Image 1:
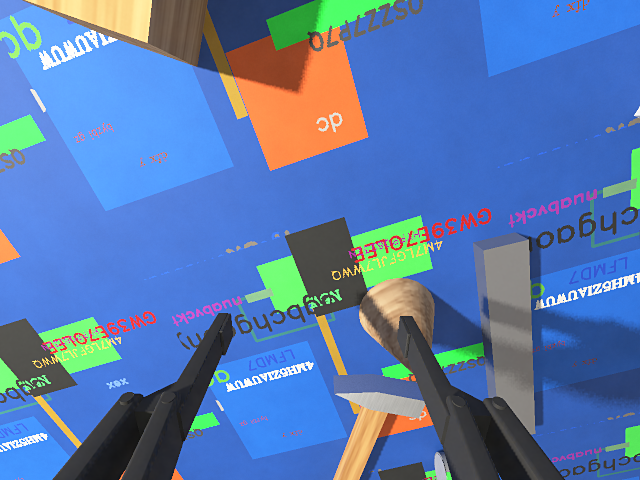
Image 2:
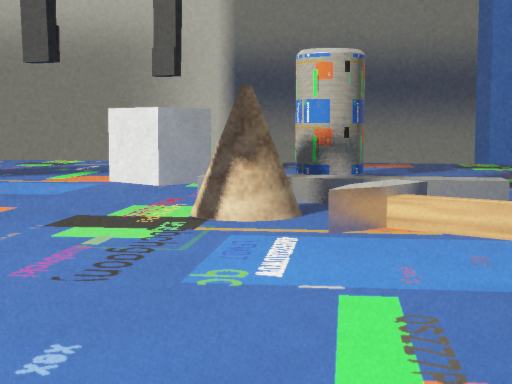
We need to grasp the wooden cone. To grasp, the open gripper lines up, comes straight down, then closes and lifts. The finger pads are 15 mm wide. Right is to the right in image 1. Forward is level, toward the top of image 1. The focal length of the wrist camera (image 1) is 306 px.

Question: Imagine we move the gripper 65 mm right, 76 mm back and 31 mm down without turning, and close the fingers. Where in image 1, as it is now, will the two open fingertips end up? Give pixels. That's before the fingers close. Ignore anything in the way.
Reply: [342, 386] and [467, 388]

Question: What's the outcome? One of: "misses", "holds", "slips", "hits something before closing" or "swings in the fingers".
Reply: misses

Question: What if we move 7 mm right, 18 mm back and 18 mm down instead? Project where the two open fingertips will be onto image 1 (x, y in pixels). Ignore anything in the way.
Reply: [254, 332] and [400, 334]

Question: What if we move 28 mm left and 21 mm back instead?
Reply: [187, 355] and [346, 357]
